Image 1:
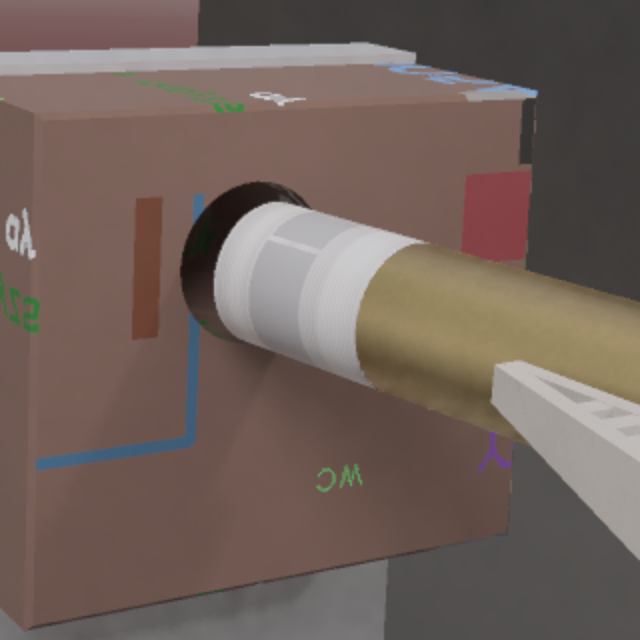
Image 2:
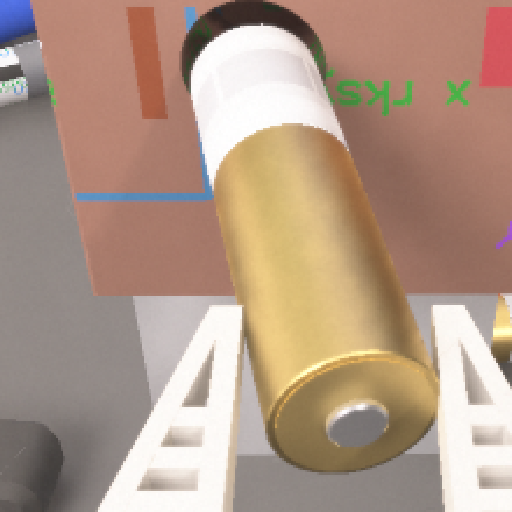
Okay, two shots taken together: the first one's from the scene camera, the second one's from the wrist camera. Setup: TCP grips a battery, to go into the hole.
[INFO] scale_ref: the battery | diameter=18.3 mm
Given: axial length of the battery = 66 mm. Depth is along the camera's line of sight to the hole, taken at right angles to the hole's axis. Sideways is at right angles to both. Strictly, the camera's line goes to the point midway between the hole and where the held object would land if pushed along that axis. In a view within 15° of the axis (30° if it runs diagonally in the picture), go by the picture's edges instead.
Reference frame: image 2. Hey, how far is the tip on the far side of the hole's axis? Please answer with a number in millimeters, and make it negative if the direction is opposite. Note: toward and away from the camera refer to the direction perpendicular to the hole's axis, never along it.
1

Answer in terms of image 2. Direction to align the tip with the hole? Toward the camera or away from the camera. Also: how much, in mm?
Toward, 1 mm

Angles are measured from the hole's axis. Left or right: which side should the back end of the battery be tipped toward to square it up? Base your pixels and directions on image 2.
Left

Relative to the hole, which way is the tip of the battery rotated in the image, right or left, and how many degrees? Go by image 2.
Left, 12 degrees
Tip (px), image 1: (266, 272)
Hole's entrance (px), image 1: (253, 262)
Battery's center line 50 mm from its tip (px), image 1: (578, 373)
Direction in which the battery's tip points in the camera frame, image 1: [-0.68, -0.17, 0.71]
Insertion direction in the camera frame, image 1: [-0.51, -0.17, 0.84]
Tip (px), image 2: (254, 82)
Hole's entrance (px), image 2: (253, 68)
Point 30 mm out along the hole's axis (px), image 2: (240, 189)
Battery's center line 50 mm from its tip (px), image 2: (325, 317)
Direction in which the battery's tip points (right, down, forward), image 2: [-0.22, -0.68, 0.70]
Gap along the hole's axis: 3 mm
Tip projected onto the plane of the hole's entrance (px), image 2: (255, 71)
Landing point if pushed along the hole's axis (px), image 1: (254, 266)
